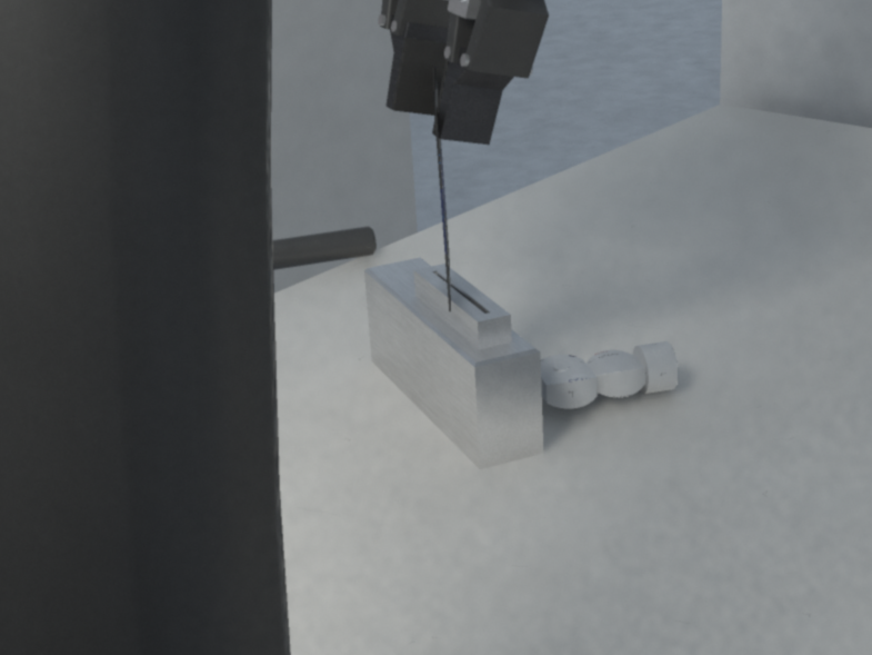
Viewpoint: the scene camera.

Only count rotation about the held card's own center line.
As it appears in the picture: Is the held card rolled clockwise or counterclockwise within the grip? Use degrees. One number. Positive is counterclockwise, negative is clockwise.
-23
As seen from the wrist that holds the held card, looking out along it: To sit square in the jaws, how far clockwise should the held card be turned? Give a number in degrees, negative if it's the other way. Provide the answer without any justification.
-23
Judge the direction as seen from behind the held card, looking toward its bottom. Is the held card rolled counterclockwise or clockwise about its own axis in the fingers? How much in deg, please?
23 degrees clockwise
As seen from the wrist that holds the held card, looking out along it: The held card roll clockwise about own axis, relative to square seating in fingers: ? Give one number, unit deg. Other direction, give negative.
+23
